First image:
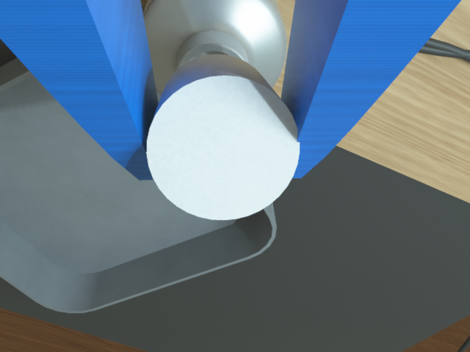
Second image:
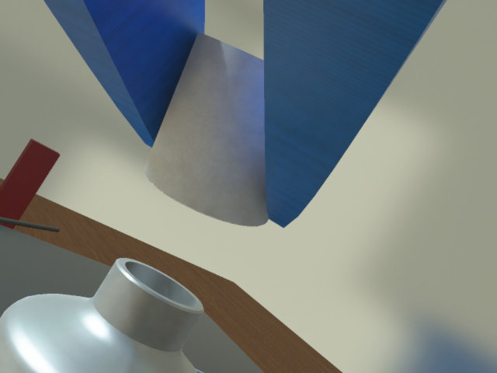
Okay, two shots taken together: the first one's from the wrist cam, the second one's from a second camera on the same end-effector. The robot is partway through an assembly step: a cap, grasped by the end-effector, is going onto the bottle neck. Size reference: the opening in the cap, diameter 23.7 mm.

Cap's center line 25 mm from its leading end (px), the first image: (222, 145)
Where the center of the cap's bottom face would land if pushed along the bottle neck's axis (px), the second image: (153, 280)

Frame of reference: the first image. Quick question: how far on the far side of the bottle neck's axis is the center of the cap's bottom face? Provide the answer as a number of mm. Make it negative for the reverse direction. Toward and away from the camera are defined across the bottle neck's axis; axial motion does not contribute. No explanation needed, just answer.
-2.2
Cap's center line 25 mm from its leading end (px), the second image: (255, 84)
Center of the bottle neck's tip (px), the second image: (161, 283)

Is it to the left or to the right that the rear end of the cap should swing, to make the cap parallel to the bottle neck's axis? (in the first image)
Left

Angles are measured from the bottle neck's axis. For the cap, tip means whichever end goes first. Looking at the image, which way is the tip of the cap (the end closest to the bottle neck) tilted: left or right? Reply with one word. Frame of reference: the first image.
left
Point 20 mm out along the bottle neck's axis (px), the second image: (210, 204)
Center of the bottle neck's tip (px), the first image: (212, 79)
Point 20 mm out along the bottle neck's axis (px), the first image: (213, 116)
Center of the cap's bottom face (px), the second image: (207, 193)
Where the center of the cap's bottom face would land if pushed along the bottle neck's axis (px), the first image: (216, 72)

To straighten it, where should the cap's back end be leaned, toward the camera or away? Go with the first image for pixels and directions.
It should be leaned away from the camera.

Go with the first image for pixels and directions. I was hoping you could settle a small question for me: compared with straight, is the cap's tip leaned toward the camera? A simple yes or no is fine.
No
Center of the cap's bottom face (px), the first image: (217, 112)
